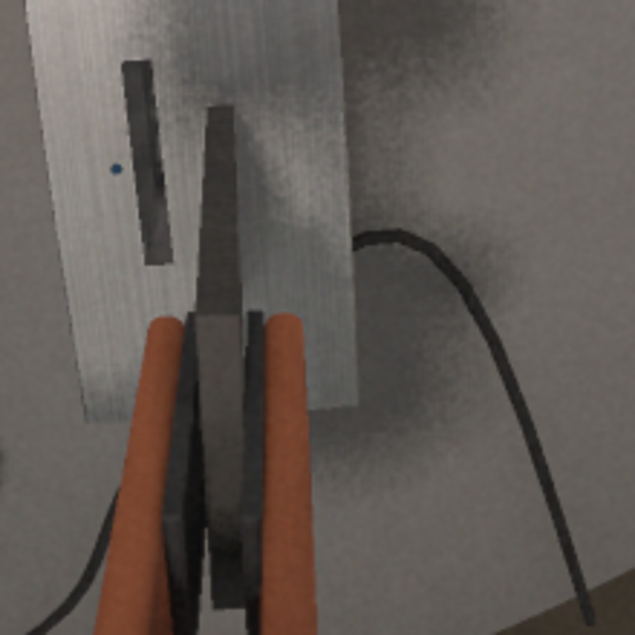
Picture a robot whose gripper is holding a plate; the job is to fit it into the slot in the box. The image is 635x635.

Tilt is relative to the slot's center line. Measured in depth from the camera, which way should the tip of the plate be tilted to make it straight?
Toward the camera
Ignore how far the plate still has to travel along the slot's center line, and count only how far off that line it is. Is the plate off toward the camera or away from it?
away
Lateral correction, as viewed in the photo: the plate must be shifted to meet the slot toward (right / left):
Left
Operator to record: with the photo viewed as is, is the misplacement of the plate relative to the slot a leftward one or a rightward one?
Rightward
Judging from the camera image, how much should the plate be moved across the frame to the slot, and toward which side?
13.3 mm toward the left
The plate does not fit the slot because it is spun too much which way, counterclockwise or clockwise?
clockwise
